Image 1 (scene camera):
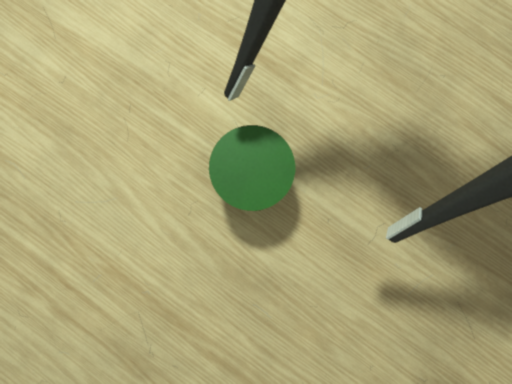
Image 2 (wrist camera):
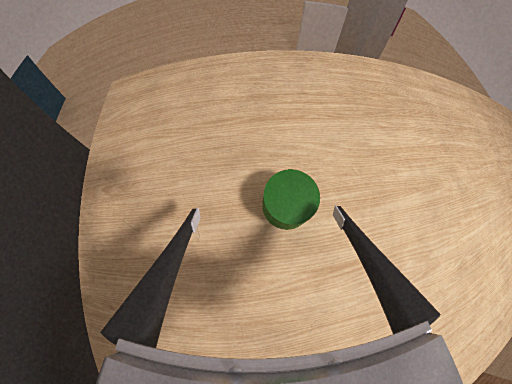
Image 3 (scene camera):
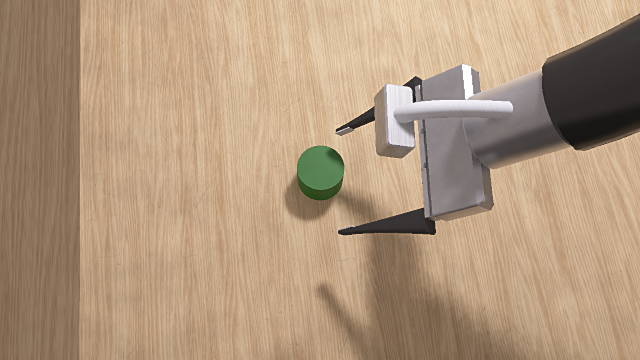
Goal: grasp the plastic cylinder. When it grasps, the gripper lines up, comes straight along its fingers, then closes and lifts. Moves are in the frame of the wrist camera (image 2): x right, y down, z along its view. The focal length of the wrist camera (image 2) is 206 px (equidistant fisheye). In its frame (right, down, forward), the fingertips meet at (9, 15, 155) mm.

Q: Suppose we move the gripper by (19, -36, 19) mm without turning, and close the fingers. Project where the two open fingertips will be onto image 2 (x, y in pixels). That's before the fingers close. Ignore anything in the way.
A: (227, 168) and (344, 168)

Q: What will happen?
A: The fingers miss it, and close on air.

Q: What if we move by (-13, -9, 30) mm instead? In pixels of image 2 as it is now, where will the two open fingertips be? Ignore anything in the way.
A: (194, 198) and (308, 197)

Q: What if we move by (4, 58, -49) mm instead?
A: (191, 313) and (358, 305)

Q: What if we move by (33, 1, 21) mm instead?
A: (243, 211) and (356, 208)

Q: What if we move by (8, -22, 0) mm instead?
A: (209, 184) and (342, 183)

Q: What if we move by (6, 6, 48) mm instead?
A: (218, 213) and (322, 211)

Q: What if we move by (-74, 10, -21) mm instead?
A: (108, 224) and (237, 228)

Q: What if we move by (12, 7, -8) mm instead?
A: (212, 222) and (350, 219)
